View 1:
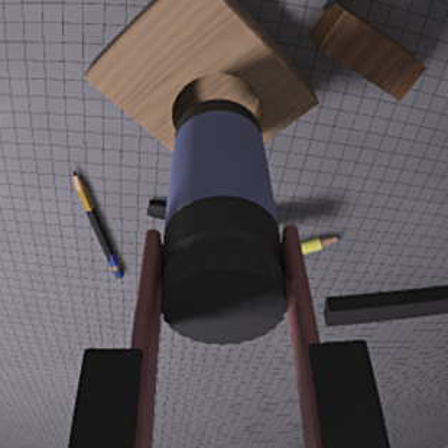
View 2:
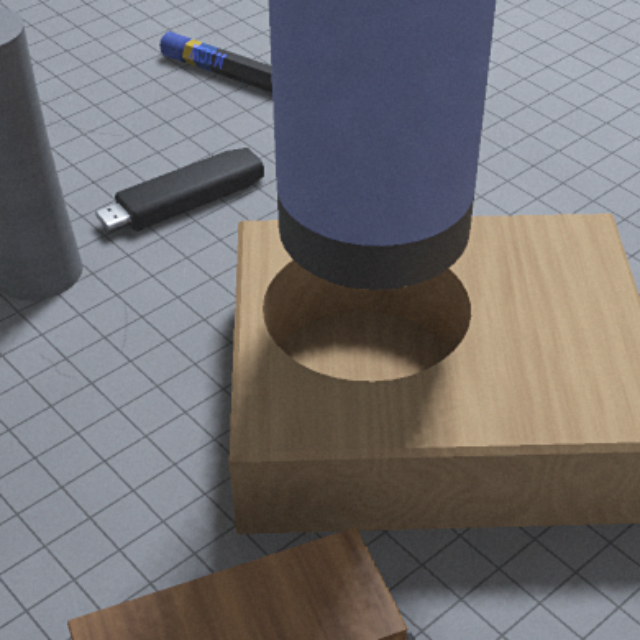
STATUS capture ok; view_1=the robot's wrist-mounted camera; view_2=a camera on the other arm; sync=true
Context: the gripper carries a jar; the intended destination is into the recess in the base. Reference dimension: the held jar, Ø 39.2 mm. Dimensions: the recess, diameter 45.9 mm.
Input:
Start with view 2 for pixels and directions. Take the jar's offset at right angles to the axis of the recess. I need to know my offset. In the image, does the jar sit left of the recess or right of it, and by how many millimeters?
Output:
Right of it, 1.0 mm
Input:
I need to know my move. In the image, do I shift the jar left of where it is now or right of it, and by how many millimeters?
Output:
Left of it, 1.0 mm
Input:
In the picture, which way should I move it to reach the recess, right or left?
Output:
left
